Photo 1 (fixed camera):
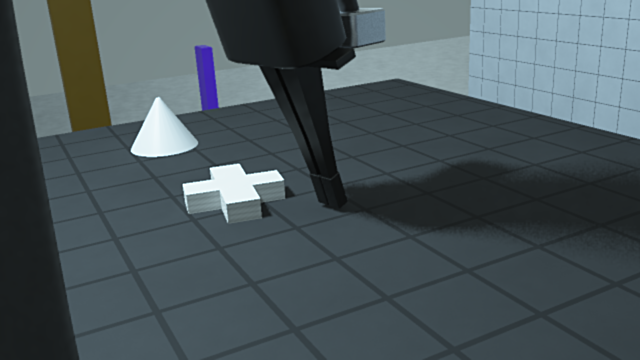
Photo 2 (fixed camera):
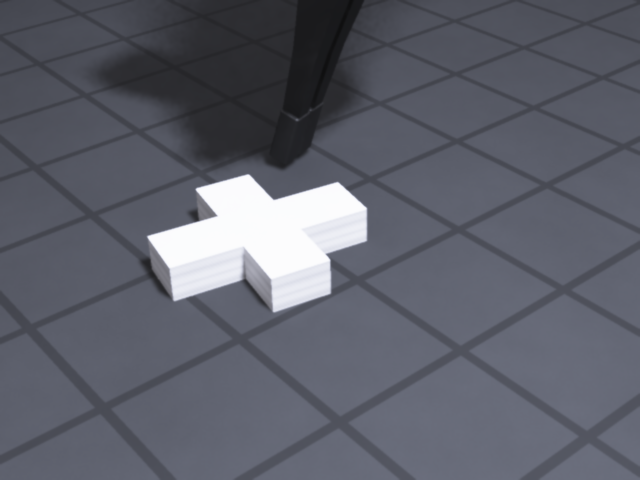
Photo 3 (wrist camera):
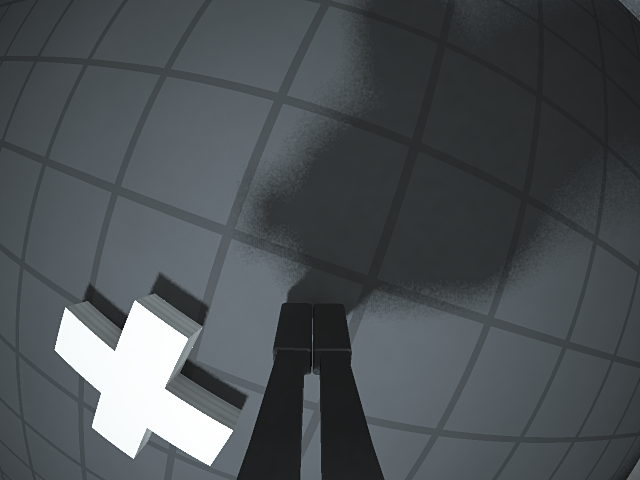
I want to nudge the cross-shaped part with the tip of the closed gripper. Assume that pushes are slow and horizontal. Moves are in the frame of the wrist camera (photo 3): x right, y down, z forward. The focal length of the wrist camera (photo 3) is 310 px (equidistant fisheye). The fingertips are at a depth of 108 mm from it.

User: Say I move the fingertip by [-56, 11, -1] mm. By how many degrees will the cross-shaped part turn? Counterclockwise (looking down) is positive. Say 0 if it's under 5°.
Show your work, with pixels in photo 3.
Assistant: The push goes from [312, 315] to [170, 336].
In photo 3, it goes mostly left.
The center of mass is at [139, 383].
The push's line passes above the center of mass.
Pushing left, above the center of mass, turns it counterclockwise.
Answer: 22

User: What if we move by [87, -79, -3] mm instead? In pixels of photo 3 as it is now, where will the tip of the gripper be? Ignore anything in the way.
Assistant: [518, 117]

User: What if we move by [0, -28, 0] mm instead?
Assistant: [312, 237]

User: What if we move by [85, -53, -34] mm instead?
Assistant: [574, 157]

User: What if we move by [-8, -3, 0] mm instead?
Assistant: [290, 308]
